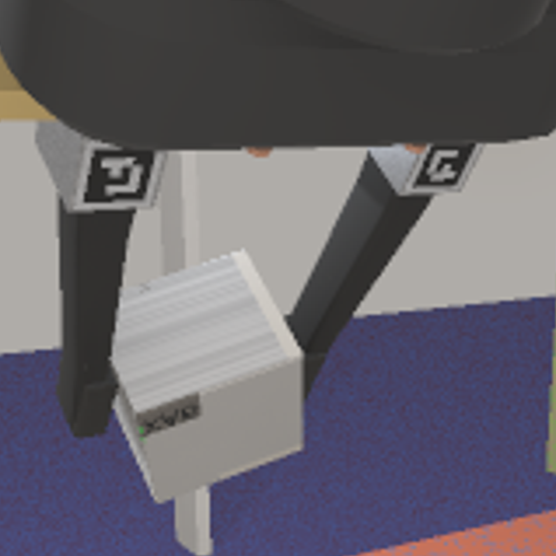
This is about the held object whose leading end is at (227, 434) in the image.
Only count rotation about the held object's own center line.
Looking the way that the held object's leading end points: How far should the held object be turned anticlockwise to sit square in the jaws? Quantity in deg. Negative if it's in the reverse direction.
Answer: 19
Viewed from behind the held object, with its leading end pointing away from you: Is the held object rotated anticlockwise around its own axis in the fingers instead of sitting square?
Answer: no
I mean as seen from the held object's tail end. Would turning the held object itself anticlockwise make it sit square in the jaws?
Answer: yes
